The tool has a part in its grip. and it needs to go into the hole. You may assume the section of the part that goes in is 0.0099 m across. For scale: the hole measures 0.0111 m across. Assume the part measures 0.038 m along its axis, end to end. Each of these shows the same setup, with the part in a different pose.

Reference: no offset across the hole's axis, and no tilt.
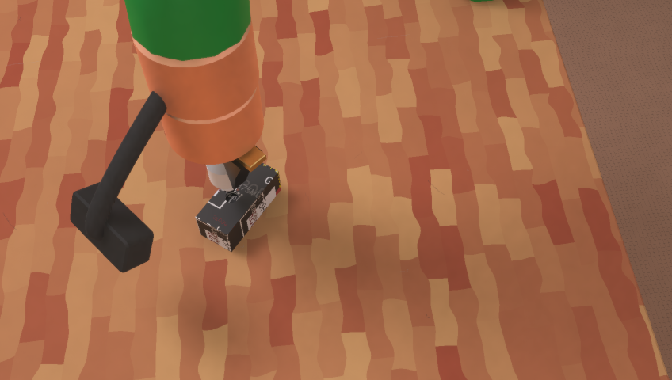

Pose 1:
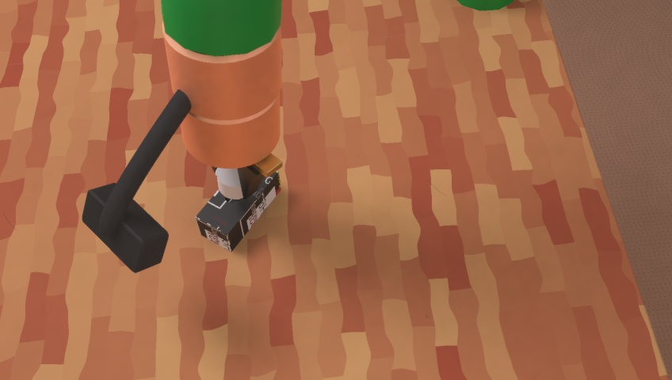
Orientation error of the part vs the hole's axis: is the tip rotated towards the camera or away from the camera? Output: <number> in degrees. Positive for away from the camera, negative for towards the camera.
+6
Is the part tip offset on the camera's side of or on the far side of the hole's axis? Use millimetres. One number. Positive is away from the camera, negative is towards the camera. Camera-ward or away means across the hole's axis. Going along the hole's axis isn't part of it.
-5

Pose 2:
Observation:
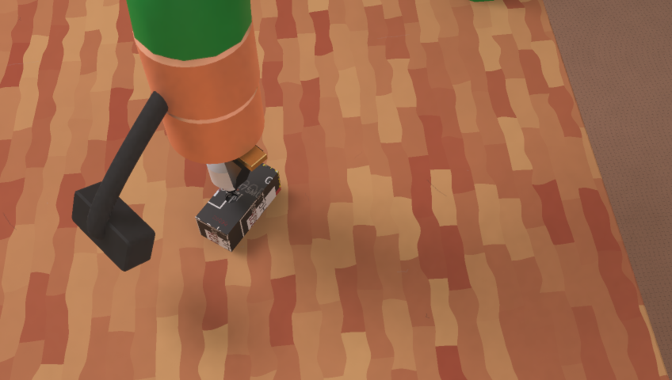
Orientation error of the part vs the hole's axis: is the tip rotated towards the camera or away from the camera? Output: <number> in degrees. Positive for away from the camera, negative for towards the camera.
-3
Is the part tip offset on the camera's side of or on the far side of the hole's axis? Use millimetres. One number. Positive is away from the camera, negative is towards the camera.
+1

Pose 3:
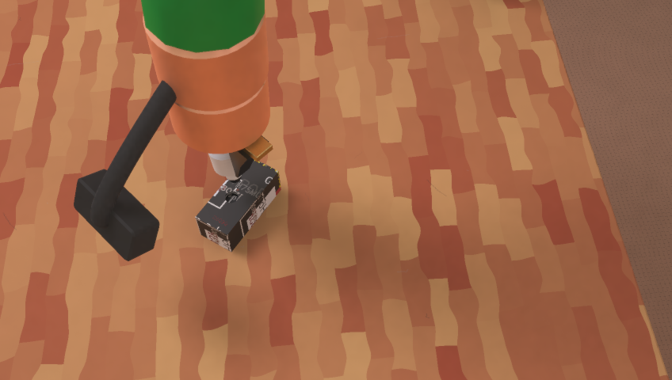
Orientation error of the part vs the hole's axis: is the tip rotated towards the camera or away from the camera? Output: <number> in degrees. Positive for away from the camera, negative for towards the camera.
-6
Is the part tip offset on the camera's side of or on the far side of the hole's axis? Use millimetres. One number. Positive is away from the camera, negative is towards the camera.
+3

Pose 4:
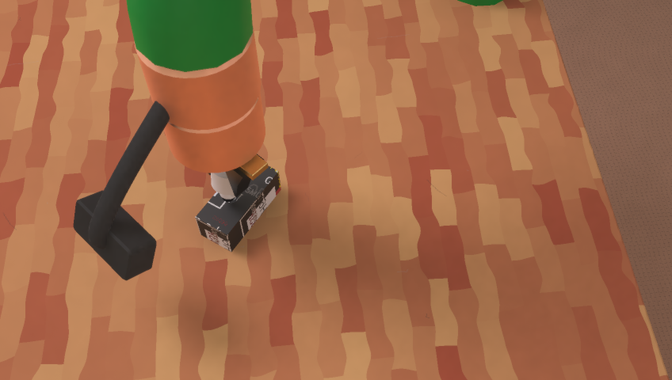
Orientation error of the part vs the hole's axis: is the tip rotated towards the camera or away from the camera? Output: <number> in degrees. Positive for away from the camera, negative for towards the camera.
-5
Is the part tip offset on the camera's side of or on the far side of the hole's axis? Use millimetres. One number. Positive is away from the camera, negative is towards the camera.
-4

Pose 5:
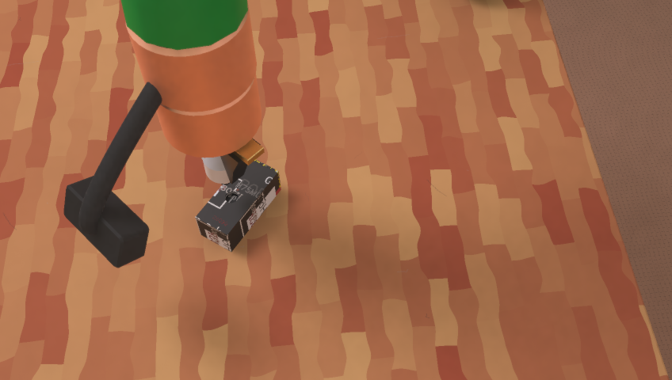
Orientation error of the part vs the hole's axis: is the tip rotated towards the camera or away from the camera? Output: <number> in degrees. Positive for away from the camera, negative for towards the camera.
+6

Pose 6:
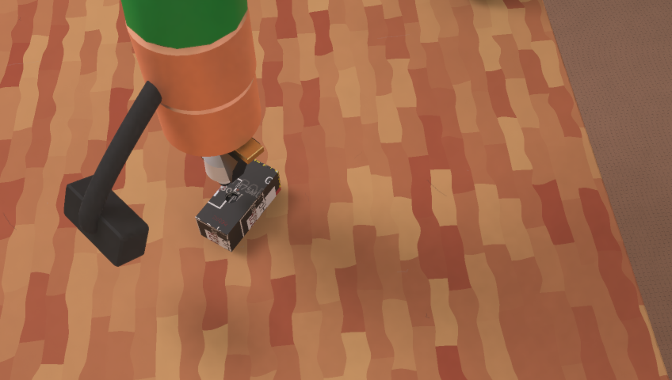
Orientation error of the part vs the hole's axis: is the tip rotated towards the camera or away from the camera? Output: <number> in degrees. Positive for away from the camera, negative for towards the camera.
+2
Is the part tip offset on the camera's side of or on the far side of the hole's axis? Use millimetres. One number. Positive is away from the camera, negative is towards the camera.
0
